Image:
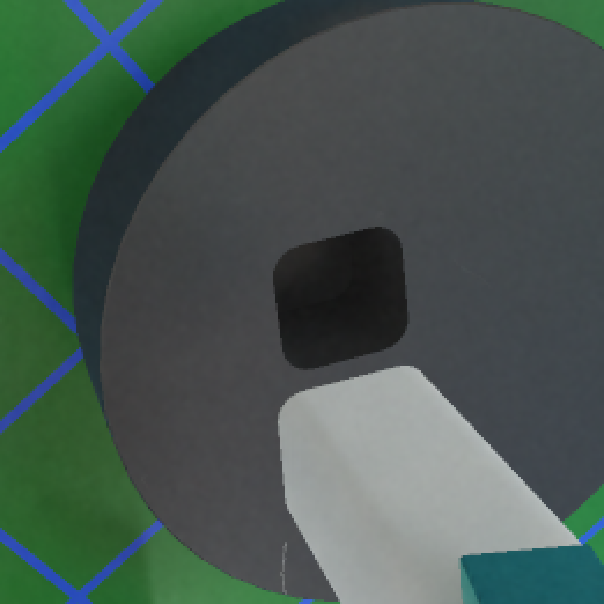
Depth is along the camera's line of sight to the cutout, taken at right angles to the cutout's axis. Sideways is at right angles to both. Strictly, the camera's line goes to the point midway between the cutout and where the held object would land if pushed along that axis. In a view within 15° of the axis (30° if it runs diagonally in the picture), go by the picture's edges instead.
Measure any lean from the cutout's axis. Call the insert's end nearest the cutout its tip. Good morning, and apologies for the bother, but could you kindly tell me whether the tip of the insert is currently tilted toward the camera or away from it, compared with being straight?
Toward
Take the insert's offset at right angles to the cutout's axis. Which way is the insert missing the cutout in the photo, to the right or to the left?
It's missing it to the left.
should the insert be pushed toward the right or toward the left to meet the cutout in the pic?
toward the right
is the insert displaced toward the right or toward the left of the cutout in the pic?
toward the left
